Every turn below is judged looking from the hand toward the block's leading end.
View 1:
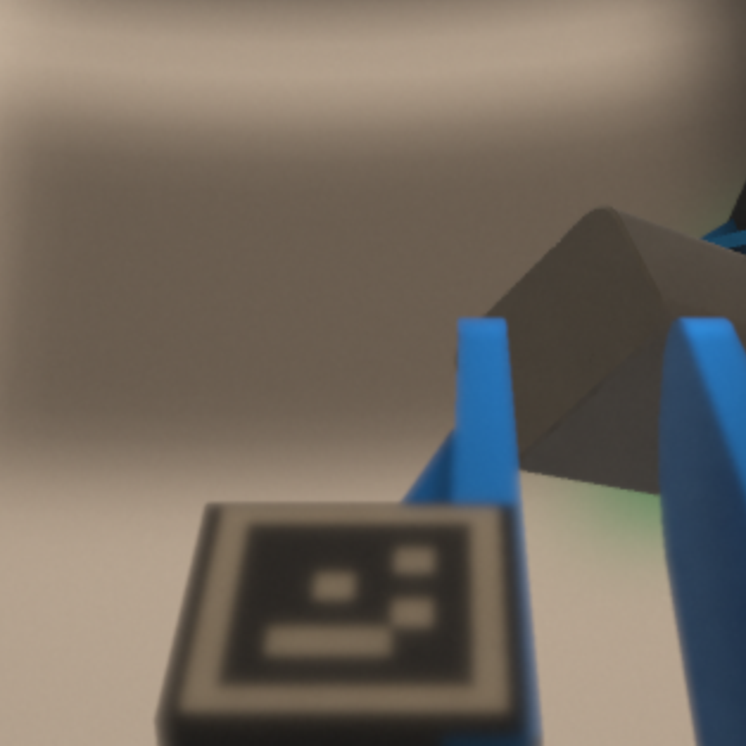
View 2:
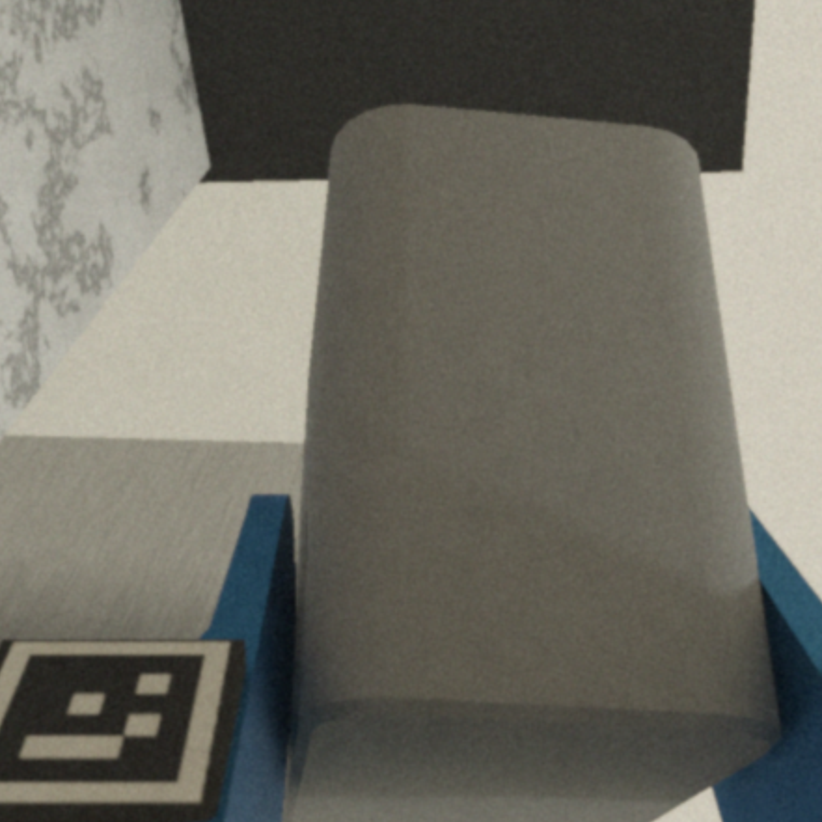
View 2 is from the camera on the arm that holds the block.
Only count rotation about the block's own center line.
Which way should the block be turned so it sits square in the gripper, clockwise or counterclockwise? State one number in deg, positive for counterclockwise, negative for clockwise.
6
